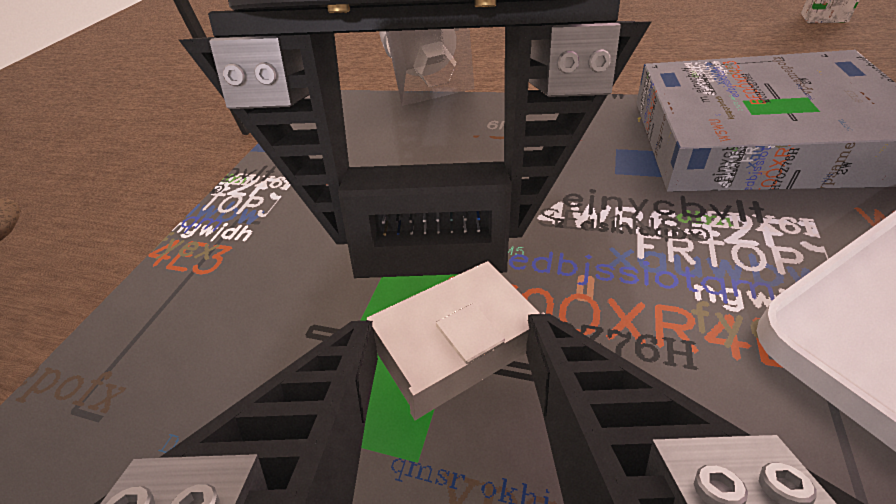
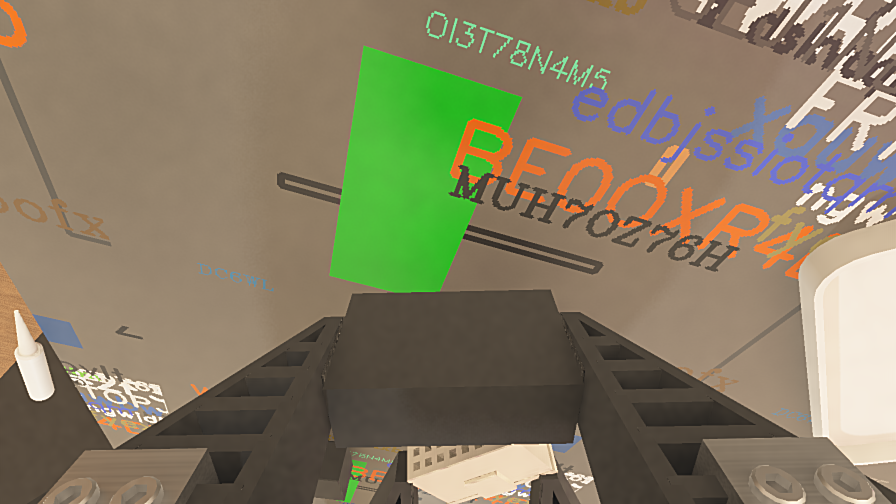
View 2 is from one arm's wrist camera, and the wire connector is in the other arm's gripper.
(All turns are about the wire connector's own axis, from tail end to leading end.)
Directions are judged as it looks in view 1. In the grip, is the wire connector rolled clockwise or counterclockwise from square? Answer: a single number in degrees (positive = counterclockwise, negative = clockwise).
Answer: -4
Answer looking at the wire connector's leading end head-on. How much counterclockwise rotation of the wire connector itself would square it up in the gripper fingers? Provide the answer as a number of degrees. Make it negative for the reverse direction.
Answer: -4
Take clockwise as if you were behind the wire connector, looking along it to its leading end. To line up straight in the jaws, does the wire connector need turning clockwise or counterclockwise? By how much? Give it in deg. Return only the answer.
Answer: 4° counterclockwise
